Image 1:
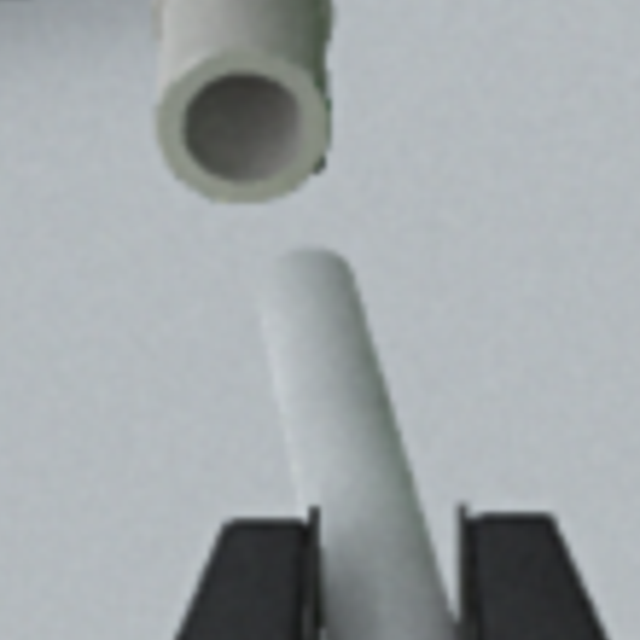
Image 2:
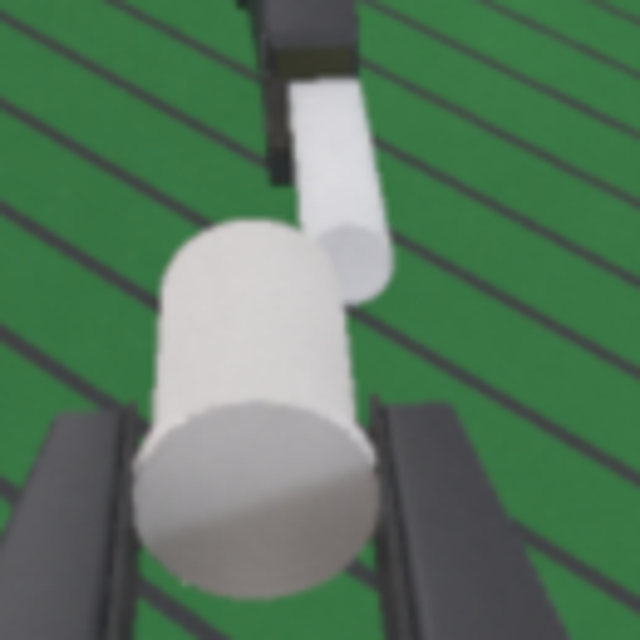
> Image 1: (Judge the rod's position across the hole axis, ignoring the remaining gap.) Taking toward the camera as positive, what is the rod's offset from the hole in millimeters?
-10.9 mm

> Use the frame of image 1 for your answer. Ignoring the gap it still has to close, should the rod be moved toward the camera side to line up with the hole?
Yes

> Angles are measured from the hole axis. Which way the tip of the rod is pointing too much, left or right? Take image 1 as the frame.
It points too much to the left.

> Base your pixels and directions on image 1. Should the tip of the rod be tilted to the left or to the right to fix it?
The tip should be tilted to the right.

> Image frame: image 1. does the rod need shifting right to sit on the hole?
no
